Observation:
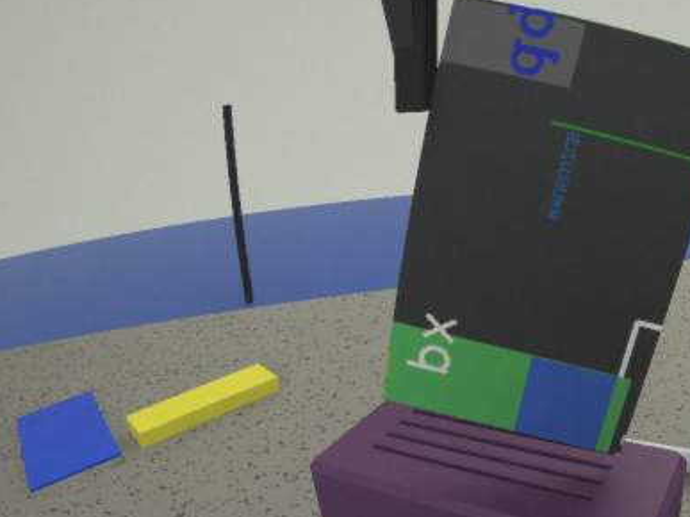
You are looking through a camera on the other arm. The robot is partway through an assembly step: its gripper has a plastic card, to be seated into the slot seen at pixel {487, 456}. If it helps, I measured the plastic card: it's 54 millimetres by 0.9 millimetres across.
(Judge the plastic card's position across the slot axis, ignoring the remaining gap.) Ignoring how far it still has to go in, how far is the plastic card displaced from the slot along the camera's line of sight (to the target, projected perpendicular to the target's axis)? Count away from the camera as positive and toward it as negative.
-1.5 mm

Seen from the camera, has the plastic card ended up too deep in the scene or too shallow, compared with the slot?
Too shallow

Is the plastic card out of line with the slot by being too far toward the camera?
Yes

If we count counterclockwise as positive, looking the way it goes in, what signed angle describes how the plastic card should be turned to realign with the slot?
-17°

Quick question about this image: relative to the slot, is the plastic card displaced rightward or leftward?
It's displaced rightward.

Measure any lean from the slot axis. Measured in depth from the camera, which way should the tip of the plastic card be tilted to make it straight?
Toward the camera

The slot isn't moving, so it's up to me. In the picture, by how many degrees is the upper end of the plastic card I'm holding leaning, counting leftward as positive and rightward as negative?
-13°
